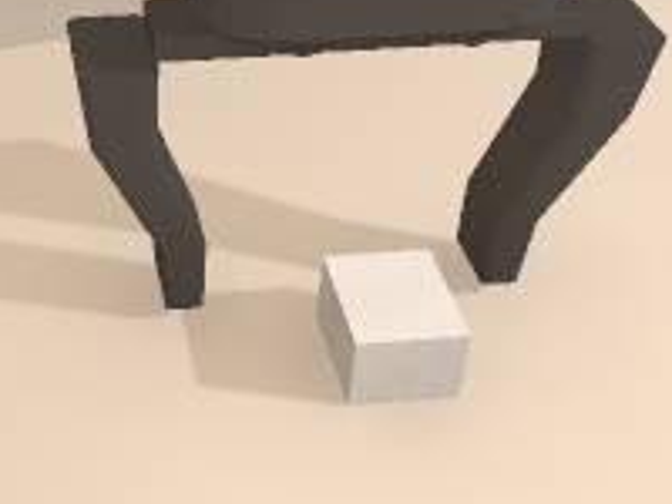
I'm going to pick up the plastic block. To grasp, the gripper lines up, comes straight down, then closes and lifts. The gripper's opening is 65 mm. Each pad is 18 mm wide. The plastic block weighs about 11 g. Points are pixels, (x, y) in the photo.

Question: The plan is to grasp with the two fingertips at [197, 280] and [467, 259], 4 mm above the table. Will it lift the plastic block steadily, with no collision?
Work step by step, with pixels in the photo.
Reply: Way in: clear.
Between the pads: nothing. They close 1 mm to the side of it.
Answer: No.
